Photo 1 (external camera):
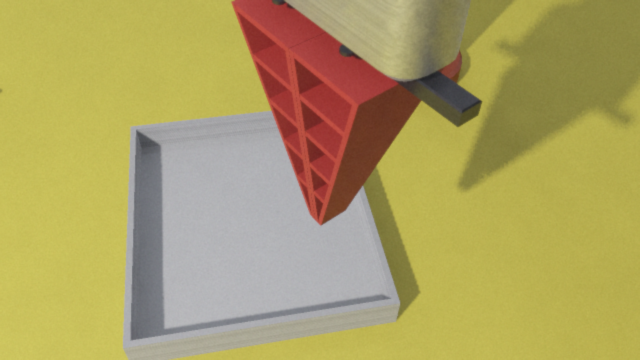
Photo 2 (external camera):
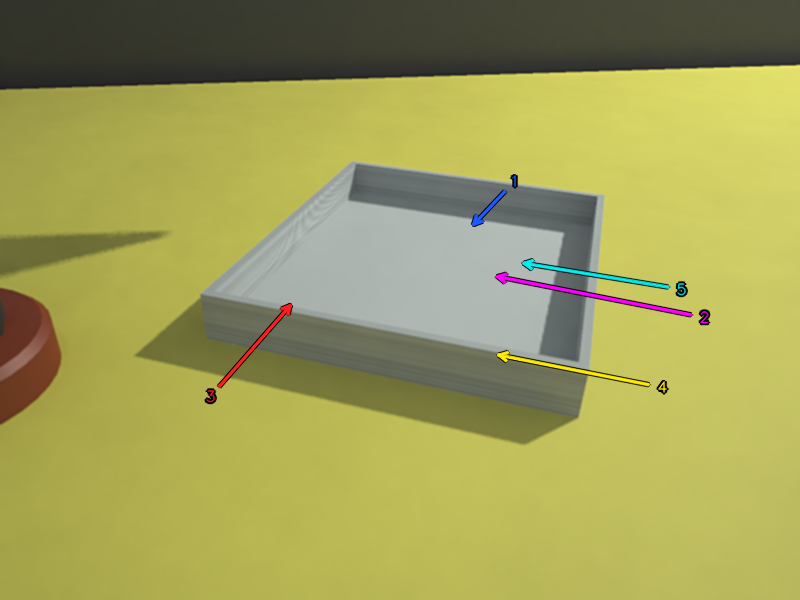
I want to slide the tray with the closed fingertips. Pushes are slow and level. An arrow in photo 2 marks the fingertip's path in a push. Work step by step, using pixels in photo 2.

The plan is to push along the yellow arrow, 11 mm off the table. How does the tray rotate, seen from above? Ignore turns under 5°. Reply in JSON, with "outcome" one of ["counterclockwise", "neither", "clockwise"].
Center of mass: (435, 265)
Path: (648, 384) to (498, 355)
Looking along the push, its line passes 78 mm left of the center of mass.
Pushing on the left turns it clockwise.
Answer: {"outcome": "clockwise"}
